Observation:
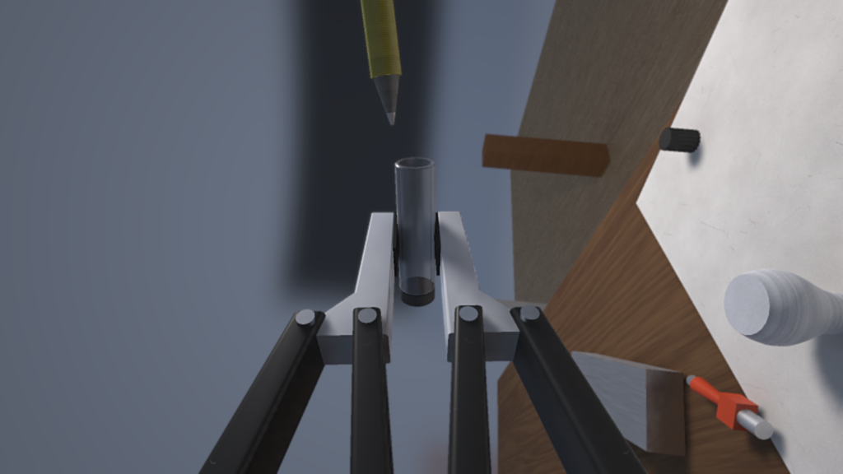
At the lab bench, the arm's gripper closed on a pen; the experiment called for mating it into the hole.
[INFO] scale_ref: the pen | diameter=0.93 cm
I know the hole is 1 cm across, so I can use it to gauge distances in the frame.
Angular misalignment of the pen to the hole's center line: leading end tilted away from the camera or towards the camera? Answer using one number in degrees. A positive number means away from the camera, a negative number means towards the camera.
-13
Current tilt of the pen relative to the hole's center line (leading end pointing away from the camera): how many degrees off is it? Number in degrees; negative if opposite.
-13
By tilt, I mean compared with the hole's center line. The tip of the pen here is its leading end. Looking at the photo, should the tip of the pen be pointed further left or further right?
It should be pointed further left.
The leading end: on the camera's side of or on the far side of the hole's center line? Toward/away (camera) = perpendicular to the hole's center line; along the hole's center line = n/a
far side
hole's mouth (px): (415, 162)
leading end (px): (392, 124)
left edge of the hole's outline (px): (398, 163)
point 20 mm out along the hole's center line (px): (414, 94)
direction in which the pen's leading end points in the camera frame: [0.11, 0.97, 0.22]
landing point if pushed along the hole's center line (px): (393, 156)
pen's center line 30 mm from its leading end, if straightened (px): (387, 16)
